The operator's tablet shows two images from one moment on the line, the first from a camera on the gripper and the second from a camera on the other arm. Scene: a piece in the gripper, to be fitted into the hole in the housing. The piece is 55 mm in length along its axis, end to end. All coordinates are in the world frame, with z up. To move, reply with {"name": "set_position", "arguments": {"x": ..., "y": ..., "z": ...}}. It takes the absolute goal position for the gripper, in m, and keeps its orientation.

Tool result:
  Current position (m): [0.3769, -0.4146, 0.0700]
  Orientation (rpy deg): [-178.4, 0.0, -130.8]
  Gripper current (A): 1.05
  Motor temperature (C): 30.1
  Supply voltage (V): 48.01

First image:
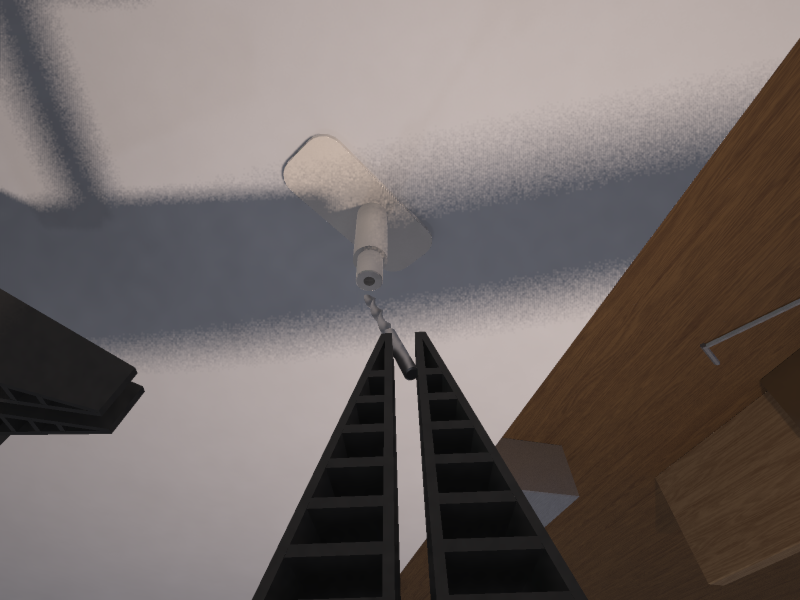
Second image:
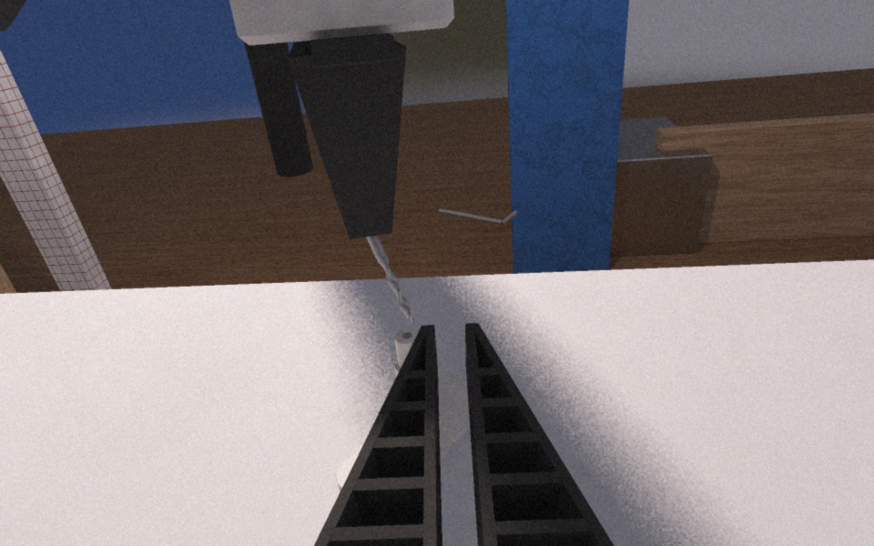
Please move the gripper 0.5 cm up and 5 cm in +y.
{"name": "set_position", "arguments": {"x": 0.3769, "y": -0.3646, "z": 0.0750}}
